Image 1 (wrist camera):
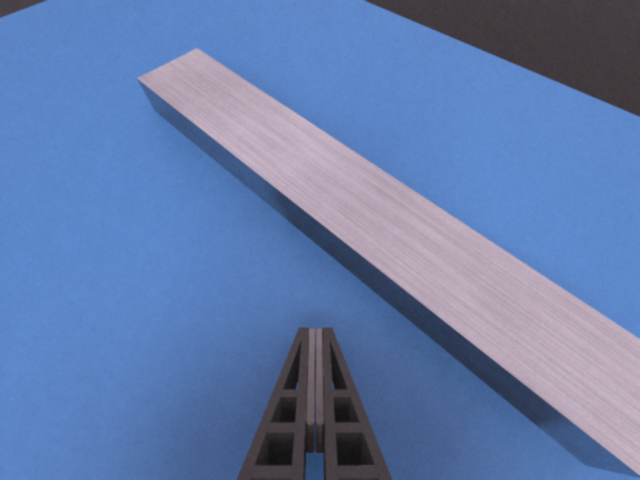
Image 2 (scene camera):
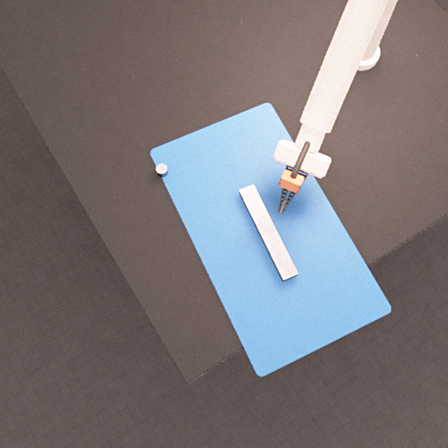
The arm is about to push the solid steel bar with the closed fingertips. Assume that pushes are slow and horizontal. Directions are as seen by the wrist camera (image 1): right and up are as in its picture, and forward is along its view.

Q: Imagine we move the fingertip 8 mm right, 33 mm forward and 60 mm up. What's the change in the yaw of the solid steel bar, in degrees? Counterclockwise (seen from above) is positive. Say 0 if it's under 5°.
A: 0
